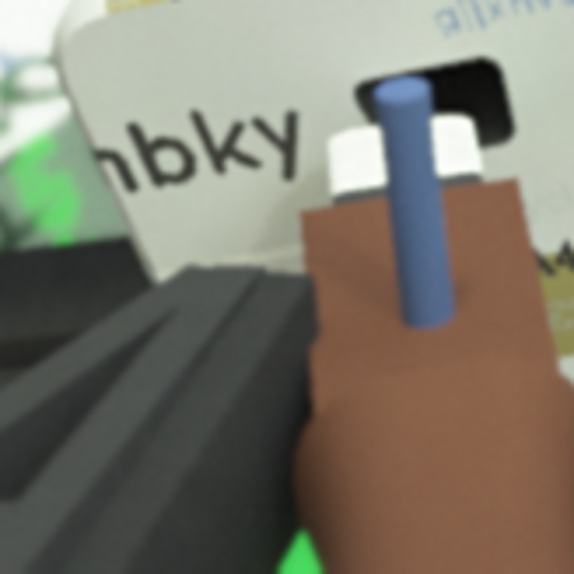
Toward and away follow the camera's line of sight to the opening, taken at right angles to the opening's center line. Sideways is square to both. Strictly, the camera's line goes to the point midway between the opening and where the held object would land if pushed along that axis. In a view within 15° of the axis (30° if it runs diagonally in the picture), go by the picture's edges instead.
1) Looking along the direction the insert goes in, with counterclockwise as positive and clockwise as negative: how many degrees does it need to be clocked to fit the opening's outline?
14°
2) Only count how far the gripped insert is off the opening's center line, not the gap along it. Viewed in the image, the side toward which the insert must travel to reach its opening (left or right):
Right
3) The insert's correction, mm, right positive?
0.7 mm
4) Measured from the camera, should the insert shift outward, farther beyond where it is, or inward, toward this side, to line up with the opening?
Inward
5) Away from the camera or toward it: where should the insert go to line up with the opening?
Toward it
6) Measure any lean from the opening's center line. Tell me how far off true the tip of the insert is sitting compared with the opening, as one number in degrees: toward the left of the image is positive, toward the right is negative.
14°
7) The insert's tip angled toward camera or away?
away
